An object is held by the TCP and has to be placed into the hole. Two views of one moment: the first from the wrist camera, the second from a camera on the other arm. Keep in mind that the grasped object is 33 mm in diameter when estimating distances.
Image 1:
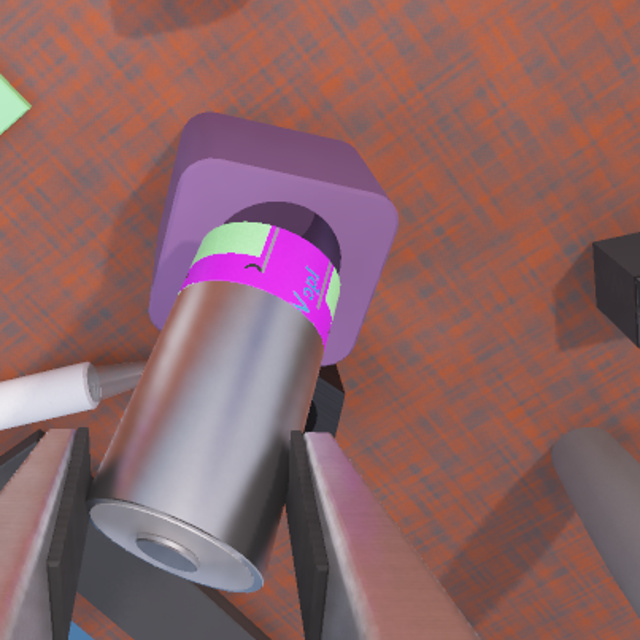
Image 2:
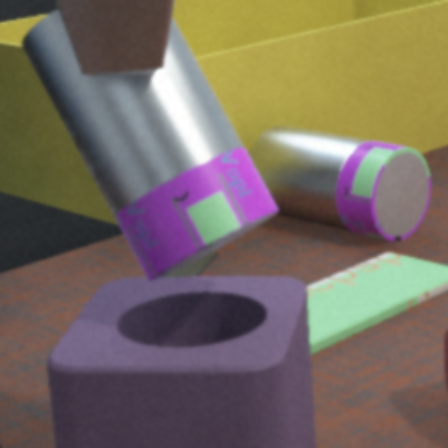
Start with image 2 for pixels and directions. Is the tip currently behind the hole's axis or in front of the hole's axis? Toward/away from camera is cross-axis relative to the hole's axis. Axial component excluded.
behind
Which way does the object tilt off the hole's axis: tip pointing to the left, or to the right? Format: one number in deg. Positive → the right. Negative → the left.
24
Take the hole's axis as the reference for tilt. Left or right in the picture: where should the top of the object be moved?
Right
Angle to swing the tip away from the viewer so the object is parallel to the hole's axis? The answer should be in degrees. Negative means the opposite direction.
22
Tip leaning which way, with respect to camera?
Toward the camera.
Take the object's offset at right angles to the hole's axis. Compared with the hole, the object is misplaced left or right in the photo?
Right
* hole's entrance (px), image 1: [273, 263]
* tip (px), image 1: [268, 270]
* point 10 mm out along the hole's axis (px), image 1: [278, 283]
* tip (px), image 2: [214, 246]
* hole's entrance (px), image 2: [192, 318]
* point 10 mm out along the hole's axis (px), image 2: [189, 276]
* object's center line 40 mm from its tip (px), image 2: [130, 91]
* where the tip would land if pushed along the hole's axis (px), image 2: [219, 310]
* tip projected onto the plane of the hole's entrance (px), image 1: [262, 240]
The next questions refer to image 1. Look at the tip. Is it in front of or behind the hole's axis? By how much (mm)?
in front, 6.8 mm
